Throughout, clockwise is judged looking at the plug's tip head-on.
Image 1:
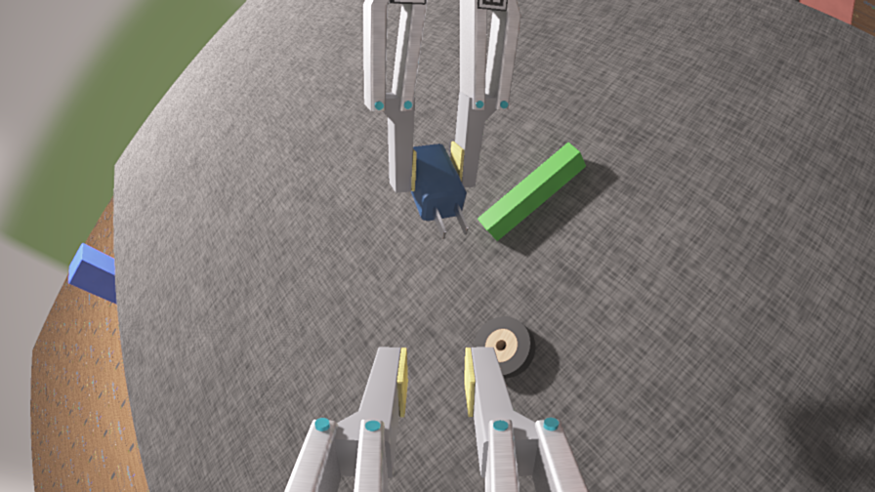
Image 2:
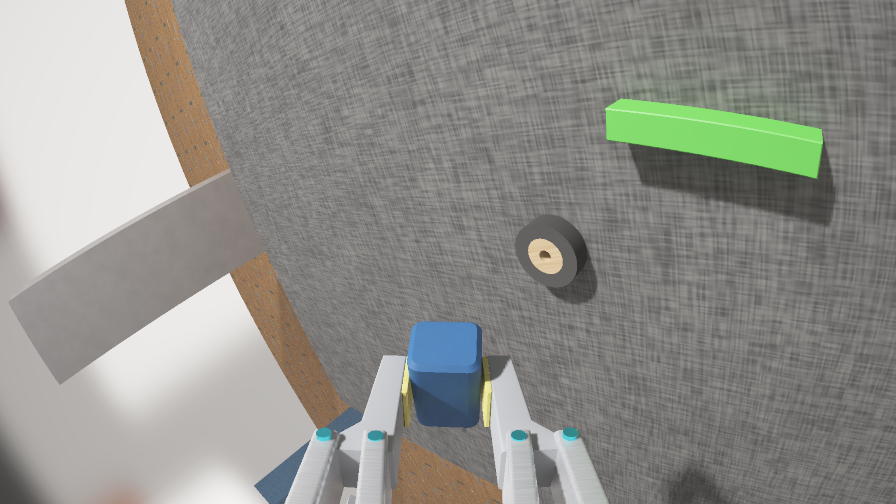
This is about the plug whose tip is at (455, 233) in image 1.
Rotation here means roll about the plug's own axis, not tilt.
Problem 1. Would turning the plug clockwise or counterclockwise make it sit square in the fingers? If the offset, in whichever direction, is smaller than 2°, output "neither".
Clockwise
